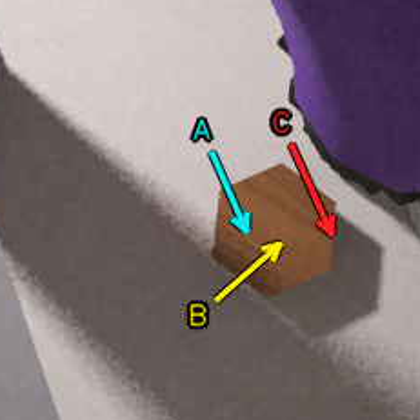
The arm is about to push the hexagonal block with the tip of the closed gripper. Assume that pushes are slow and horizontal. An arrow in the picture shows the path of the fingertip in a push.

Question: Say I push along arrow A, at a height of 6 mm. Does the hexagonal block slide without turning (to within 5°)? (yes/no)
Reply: no
